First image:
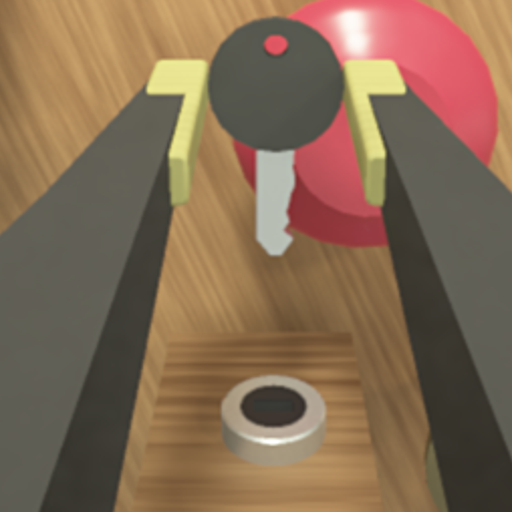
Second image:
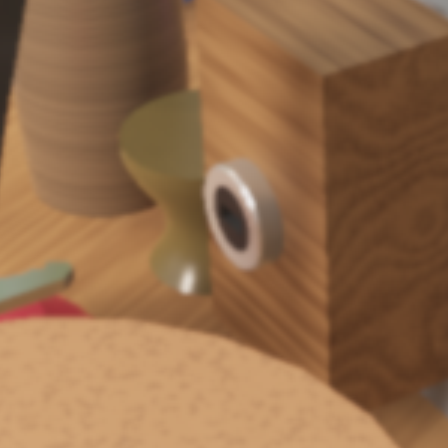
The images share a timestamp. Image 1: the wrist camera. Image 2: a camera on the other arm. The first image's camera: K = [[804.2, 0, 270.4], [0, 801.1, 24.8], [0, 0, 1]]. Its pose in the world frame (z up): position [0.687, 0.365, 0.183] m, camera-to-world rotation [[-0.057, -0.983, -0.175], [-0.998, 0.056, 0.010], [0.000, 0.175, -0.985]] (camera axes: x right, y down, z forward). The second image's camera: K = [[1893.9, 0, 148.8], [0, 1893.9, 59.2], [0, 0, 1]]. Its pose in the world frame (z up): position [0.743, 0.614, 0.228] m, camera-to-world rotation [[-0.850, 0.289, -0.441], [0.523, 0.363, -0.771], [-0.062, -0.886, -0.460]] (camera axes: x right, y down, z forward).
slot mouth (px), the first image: [273, 405]
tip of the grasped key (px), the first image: [275, 251]
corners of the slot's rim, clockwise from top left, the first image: [254, 400], [292, 400], [293, 411], [253, 411]
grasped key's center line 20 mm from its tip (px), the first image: [275, 146]
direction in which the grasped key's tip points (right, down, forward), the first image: [0.00, 0.98, 0.18]
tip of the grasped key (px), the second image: [71, 270]
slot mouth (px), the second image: [231, 218]
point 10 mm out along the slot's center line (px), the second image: [182, 235]
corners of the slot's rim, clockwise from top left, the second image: [220, 201], [241, 219], [242, 236], [221, 217]
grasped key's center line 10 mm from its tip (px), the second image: [19, 288]
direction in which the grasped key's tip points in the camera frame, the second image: [0.88, -0.27, 0.40]
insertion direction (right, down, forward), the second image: [0.88, -0.27, 0.40]
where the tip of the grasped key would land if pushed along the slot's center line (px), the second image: [230, 215]
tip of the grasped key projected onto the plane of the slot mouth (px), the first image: [275, 407]
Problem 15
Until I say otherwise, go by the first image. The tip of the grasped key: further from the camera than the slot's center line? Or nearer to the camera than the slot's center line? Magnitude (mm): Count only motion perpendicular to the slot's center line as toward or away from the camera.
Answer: 0.6 mm nearer
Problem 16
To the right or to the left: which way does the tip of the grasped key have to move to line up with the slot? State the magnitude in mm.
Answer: 0.4 mm left
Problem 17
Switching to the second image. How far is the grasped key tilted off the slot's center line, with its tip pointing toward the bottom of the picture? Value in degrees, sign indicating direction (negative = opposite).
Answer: 0
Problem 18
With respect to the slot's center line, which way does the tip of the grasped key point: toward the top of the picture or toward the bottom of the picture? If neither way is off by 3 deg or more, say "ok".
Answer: ok
